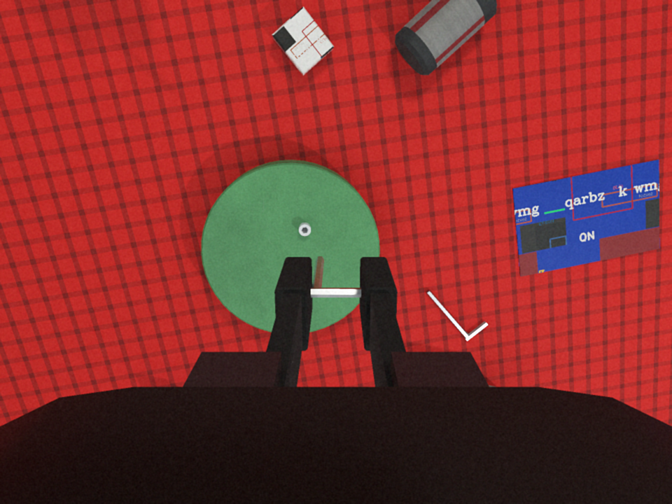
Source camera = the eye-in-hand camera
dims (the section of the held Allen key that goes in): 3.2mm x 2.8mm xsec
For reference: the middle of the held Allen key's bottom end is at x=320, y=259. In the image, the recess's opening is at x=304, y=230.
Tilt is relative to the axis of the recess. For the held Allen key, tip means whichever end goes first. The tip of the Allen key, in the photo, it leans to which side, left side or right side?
right

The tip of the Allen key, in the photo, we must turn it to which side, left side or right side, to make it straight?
left

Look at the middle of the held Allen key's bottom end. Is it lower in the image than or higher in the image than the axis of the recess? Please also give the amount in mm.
3 mm higher

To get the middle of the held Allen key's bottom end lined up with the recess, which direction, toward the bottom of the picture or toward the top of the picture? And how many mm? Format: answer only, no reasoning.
3 mm down
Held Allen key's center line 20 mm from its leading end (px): x=318, y=273

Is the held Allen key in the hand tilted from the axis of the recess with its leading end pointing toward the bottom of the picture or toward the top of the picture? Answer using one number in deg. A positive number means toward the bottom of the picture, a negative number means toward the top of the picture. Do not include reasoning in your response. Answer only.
1.6

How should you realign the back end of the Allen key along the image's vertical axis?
Tilt it down
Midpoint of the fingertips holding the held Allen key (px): x=336, y=283
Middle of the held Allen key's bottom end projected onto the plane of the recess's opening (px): x=315, y=223

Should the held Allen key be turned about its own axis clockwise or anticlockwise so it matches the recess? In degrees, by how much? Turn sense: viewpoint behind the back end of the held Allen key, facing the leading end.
Can't tell exactly from this view: probably between 2.0° anticlockwise and 41.0° anticlockwise. A closer look or another angle would help.
